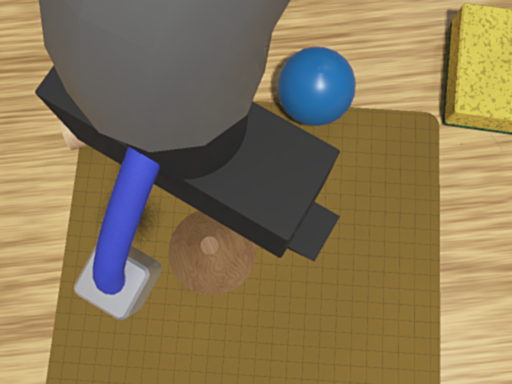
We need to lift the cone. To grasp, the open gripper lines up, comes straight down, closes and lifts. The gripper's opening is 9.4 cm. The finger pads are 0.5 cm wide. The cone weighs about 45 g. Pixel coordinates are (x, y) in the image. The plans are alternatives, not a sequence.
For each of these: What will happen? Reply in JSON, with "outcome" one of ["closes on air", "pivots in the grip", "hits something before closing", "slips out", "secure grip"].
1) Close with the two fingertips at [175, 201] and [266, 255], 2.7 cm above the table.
{"outcome": "closes on air"}
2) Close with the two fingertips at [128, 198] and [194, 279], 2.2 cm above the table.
{"outcome": "closes on air"}
